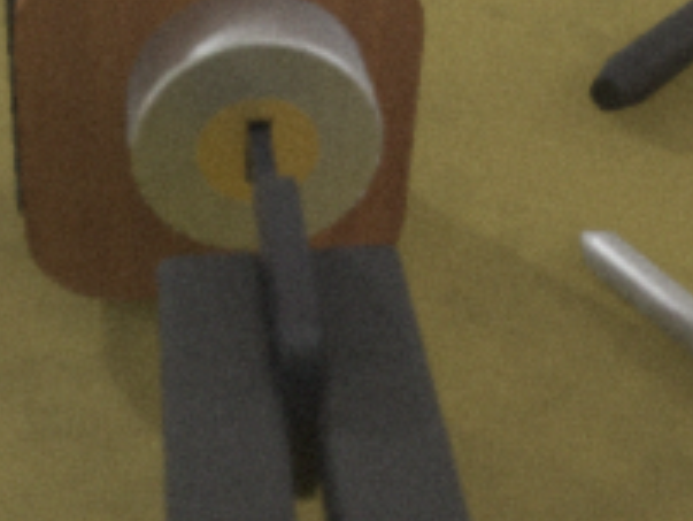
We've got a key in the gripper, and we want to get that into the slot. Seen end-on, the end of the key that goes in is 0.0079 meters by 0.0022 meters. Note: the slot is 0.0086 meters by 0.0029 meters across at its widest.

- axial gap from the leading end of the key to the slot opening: 0.2 mm
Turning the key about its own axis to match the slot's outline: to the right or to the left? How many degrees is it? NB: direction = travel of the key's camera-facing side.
2° right
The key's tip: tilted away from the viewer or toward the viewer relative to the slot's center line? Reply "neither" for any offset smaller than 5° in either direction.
neither
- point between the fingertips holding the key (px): (279,296)
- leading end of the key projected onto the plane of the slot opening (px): (258,144)
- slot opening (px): (258,150)
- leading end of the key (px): (258,145)
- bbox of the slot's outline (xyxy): [244, 117, 272, 182]
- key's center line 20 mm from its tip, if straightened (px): (279,255)
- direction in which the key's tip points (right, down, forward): [-0.12, -0.50, 0.86]
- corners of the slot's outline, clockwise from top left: (246,118), (272,117), (269,181), (244,182)
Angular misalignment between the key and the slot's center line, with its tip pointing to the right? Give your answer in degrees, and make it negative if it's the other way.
1
